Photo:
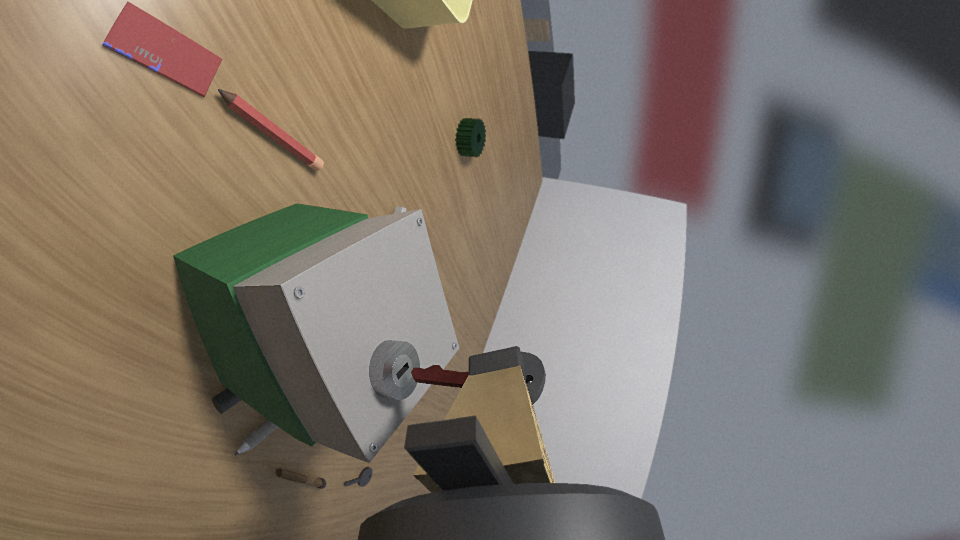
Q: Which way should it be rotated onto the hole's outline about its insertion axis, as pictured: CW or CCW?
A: CW

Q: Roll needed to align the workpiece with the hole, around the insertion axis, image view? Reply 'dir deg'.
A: cw 11

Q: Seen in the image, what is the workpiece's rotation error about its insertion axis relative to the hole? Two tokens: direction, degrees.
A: anticlockwise 11
